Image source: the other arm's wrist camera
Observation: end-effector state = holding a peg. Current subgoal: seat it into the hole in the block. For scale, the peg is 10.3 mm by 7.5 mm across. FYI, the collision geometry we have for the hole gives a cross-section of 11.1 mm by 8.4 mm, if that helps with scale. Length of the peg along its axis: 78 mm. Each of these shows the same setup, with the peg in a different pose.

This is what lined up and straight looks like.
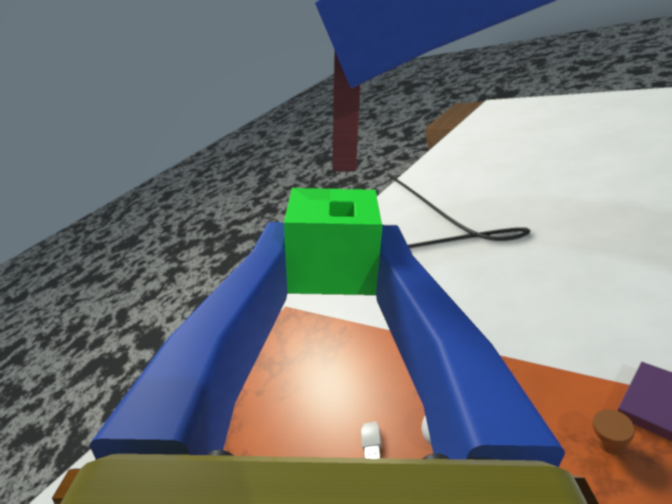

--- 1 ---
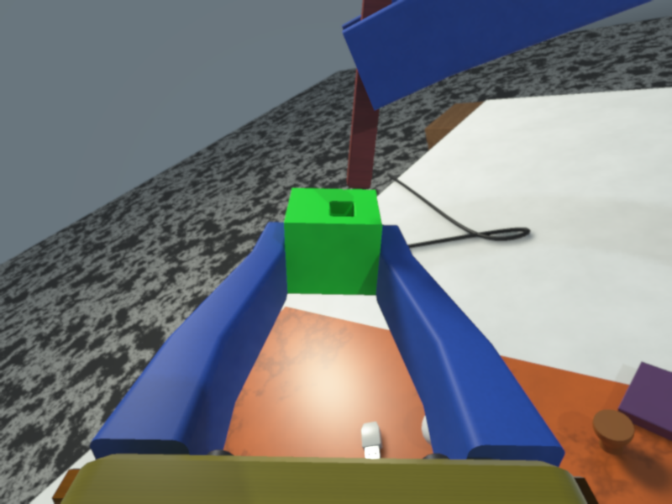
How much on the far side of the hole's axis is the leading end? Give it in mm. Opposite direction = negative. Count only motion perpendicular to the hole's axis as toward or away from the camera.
-0.8

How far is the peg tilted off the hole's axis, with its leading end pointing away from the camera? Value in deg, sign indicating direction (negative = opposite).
-10

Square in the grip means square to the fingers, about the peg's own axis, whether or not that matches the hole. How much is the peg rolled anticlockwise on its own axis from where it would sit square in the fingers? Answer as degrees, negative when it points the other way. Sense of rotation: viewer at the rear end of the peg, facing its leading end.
0

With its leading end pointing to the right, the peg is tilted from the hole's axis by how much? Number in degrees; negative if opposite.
-3

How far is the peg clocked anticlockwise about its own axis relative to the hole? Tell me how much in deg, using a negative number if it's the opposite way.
0

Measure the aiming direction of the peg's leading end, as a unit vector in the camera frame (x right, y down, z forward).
[-0.08, 0.92, 0.38]

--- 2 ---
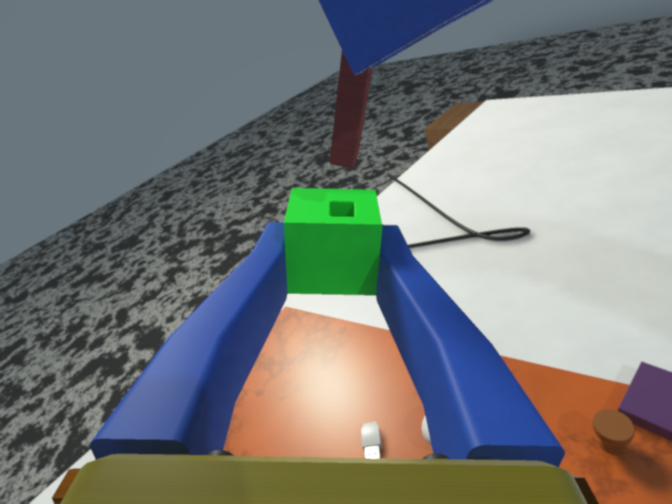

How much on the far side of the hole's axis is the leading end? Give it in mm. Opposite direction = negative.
-3.1

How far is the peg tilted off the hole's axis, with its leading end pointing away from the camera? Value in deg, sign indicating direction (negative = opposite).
8

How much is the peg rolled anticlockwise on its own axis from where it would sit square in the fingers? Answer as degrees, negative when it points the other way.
1

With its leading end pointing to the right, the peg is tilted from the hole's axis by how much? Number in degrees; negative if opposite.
-5

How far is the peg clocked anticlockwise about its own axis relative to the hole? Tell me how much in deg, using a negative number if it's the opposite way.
-12

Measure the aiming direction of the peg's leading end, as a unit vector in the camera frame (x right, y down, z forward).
[-0.11, 0.75, 0.66]

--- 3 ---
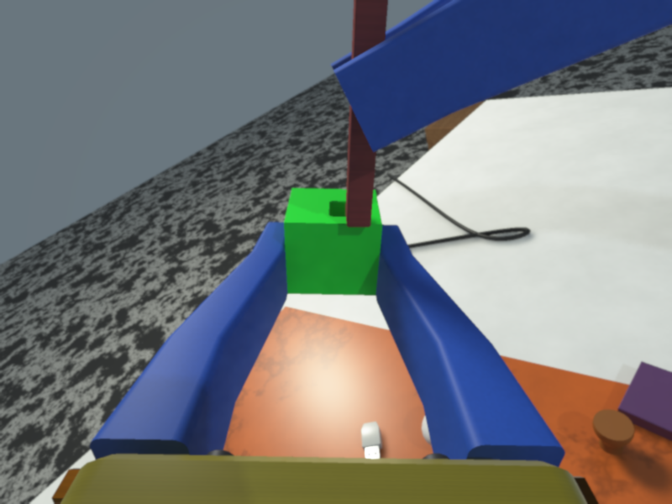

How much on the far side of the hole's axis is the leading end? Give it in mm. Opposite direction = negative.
-9.7

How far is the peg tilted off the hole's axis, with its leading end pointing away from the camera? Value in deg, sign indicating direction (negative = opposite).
0

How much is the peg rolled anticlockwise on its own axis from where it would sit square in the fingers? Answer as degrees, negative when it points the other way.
-2

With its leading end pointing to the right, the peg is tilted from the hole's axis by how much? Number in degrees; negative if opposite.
0

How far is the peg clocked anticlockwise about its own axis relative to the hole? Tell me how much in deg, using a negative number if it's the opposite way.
1

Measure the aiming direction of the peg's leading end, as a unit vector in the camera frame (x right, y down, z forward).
[-0.02, 0.84, 0.54]

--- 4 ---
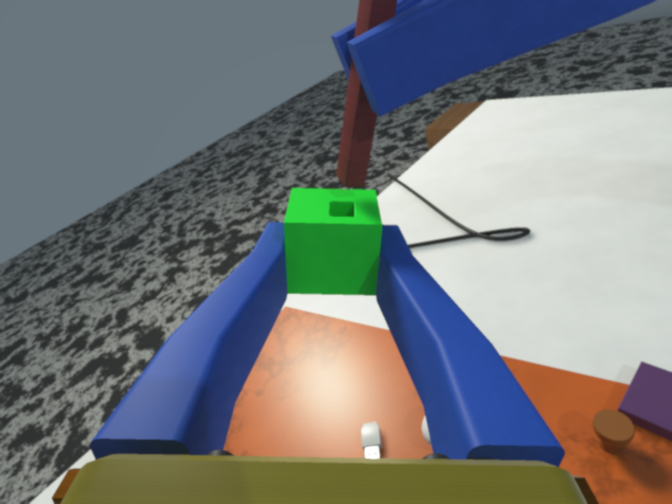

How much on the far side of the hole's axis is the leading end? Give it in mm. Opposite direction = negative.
10.3

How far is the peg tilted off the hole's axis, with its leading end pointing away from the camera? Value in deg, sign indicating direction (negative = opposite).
0

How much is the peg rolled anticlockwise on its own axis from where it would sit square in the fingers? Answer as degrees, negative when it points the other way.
6

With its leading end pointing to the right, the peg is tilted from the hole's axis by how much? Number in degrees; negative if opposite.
-6

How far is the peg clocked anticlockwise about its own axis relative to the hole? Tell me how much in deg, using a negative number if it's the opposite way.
20

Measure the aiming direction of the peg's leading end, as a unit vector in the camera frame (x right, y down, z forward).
[-0.12, 0.84, 0.53]

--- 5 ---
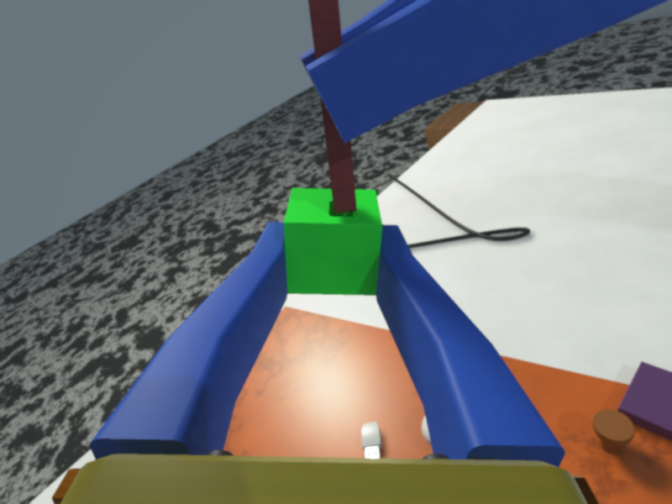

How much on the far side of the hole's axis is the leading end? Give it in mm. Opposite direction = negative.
-1.6

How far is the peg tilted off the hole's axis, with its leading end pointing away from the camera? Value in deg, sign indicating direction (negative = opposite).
0

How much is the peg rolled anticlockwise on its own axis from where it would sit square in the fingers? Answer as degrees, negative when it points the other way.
-9

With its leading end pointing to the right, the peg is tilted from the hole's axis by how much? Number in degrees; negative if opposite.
7

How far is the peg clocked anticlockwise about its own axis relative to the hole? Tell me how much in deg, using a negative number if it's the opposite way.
0

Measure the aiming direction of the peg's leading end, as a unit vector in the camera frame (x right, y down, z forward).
[0.11, 0.84, 0.53]
